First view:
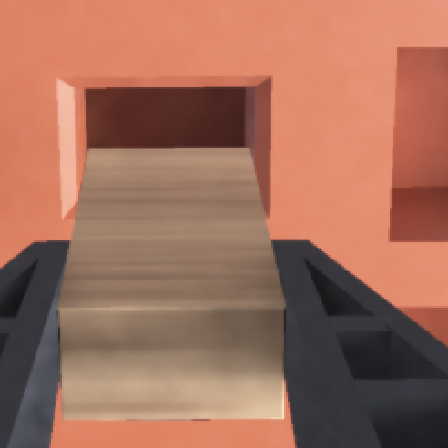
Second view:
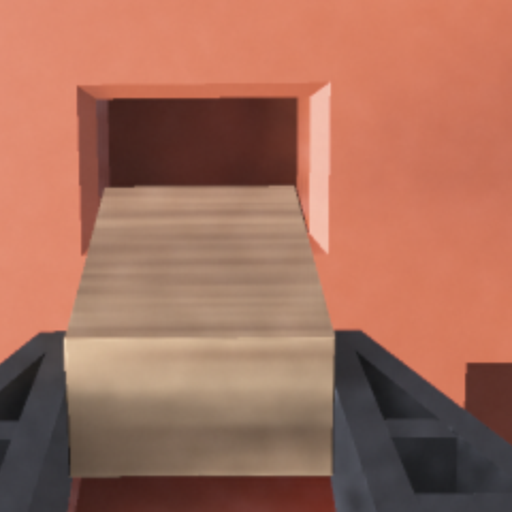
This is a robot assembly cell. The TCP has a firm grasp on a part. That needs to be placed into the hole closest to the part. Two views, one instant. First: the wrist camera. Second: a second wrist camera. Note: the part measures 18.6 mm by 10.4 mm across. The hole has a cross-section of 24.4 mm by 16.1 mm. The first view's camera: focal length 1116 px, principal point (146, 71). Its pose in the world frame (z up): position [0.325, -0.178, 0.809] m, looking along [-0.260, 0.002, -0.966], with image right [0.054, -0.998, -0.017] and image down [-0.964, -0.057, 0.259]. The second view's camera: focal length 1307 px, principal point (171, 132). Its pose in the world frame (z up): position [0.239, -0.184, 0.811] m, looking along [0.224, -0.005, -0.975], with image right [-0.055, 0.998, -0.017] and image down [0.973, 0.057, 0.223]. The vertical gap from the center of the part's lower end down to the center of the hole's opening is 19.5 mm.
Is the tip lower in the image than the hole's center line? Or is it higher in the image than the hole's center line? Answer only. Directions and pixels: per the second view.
lower
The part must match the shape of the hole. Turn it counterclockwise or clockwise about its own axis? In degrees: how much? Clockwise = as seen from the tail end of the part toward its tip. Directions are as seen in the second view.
0.0°
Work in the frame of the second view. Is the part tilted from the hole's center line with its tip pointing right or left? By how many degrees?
0.2° right
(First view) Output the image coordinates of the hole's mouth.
(165, 149)
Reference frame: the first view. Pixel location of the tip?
(169, 189)
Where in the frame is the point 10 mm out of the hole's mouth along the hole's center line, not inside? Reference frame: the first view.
(165, 175)
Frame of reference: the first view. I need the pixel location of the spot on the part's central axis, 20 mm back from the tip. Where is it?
(170, 262)
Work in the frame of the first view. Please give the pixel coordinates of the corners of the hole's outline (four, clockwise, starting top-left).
(72, 92), (256, 90), (255, 204), (76, 205)
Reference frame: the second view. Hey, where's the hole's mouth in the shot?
(203, 170)
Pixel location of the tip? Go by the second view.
(199, 236)
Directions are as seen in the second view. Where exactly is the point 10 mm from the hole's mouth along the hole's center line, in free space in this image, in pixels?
(204, 194)
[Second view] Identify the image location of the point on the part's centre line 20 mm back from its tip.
(200, 307)
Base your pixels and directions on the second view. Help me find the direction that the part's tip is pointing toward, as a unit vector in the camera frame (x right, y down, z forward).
[0.02, -0.22, 0.97]
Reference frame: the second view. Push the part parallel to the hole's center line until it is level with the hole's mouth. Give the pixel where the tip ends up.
(199, 185)
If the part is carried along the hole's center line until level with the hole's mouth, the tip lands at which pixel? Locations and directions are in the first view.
(168, 137)
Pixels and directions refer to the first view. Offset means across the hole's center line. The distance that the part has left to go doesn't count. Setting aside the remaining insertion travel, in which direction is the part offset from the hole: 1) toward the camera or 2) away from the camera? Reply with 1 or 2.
1
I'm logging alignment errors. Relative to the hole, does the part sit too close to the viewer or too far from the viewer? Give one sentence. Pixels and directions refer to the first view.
It sits too close to the viewer.
